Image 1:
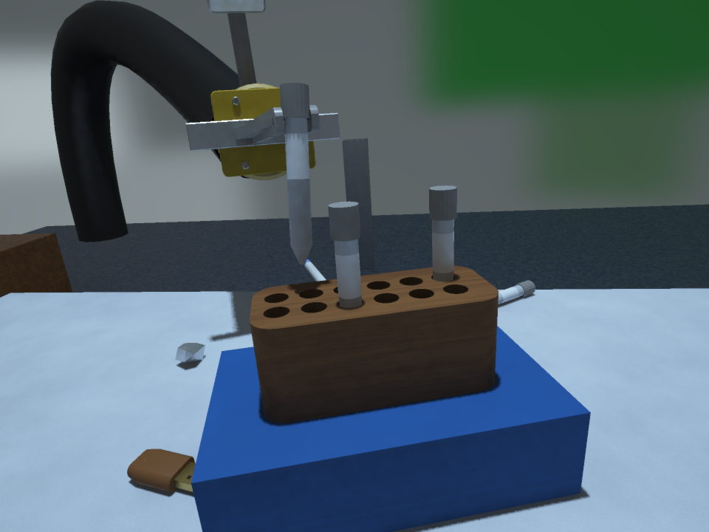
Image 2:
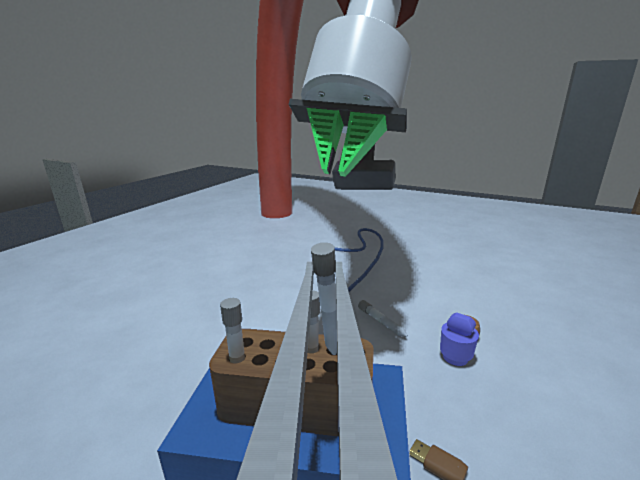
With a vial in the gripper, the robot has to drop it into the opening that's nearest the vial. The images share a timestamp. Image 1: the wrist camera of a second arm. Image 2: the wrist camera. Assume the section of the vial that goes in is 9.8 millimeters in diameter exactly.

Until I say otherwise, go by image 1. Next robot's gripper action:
Swing the vial's tail end 4° left and 8° to the near side, pivoting on its tip. Move the vial 3 mm right and 3 mm to the near side. Then push it straight in.
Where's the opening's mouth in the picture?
(311, 293)
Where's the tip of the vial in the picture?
(302, 263)
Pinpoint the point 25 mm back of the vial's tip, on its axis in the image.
(299, 208)
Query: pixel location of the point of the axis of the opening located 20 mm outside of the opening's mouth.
(306, 251)
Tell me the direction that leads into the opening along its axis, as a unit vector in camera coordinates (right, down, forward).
[0.07, 0.94, 0.32]
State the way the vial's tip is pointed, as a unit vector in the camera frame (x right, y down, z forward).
[0.02, 0.98, 0.18]
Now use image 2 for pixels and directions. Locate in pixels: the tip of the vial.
(334, 353)
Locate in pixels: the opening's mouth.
(331, 366)
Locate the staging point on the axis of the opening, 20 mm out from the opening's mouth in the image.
(331, 341)
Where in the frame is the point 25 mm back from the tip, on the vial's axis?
(331, 323)
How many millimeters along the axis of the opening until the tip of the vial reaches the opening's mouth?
14 mm
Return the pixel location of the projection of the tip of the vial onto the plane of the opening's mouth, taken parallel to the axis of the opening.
(334, 370)
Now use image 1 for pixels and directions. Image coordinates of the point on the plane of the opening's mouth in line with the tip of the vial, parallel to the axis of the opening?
(305, 291)
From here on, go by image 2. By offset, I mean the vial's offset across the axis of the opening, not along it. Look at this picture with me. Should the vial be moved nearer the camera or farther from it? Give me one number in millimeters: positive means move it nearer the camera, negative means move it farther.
-4 mm
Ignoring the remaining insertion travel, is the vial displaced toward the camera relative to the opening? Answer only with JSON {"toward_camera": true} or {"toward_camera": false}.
{"toward_camera": true}
